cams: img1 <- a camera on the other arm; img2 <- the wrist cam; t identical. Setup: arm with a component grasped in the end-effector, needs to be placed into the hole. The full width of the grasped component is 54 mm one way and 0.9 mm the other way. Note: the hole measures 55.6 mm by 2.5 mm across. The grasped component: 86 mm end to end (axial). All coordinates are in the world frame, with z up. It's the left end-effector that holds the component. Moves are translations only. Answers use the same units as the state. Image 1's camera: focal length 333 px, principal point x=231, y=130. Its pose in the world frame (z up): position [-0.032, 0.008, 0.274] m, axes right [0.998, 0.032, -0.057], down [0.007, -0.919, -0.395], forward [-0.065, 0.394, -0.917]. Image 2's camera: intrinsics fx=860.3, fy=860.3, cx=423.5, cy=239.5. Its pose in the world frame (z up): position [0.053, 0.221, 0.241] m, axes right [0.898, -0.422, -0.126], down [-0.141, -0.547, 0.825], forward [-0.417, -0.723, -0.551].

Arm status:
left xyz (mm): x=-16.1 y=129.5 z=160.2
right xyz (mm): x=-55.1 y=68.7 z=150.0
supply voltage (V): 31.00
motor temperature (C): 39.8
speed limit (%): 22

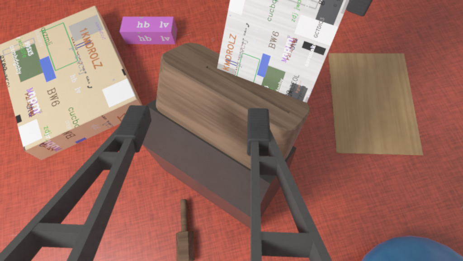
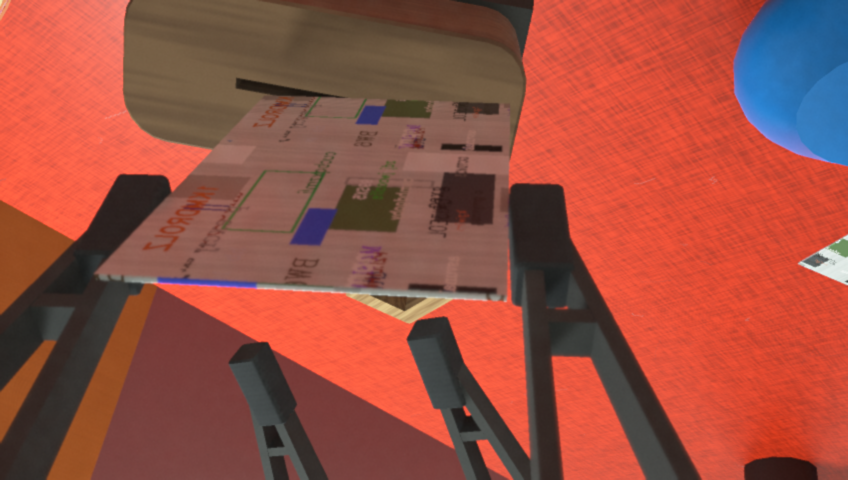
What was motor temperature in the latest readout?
39.8 C
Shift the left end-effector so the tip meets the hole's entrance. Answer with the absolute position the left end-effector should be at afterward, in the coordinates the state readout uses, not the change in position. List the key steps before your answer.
Now at x=-16.1 y=129.5 z=160.2
Move by x=-8.0 y=-1.1 z=-2.1
x: -16.1 - 8.0 = -24.1
y: 129.5 - 1.1 = 128.4
z: 160.2 - 2.1 = 158.1
Final answer: x=-24.1 y=128.4 z=158.1
